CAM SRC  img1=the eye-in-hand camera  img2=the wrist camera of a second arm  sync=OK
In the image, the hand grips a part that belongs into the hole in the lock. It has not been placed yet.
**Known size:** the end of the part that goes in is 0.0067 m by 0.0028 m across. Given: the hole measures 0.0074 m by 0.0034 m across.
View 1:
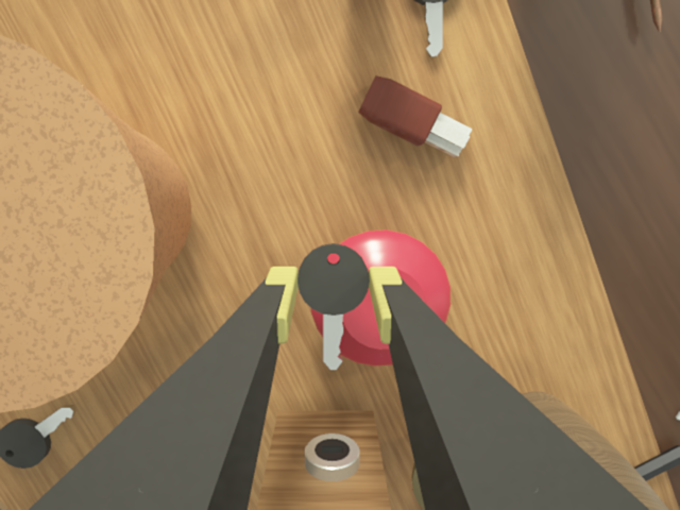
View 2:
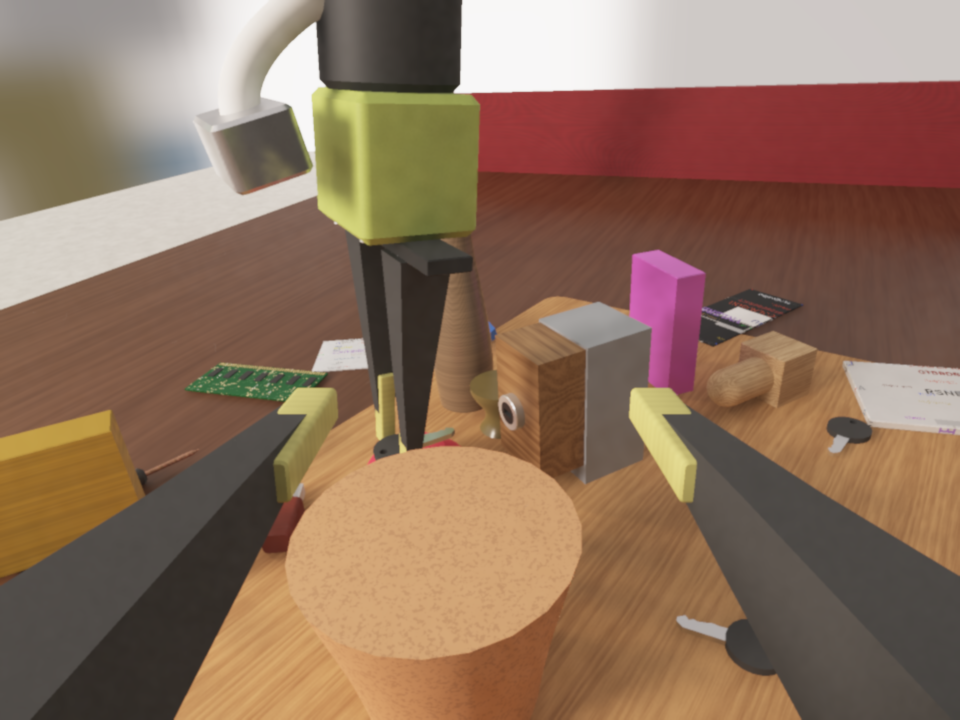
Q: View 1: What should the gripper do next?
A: Shift the part 0.6 mm away from the viewer. Then guide it straight in.
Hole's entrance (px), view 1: [332, 449]
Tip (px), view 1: [333, 367]
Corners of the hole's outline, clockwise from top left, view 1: [322, 446], [342, 446], [342, 452], [321, 452]
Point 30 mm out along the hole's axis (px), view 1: [332, 371]
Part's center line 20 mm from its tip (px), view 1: [333, 312]
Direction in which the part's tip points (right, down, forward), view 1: [0.00, 0.98, 0.18]
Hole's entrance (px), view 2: [507, 413]
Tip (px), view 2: [453, 430]
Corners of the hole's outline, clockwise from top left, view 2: [503, 407], [510, 413], [511, 419], [504, 412]
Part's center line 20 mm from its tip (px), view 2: [418, 442]
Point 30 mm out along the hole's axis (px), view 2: [457, 430]
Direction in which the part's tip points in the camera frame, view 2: [0.88, -0.27, 0.40]
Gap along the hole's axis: 31.8 mm
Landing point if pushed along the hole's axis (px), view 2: [507, 412]
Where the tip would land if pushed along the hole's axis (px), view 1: [333, 450]
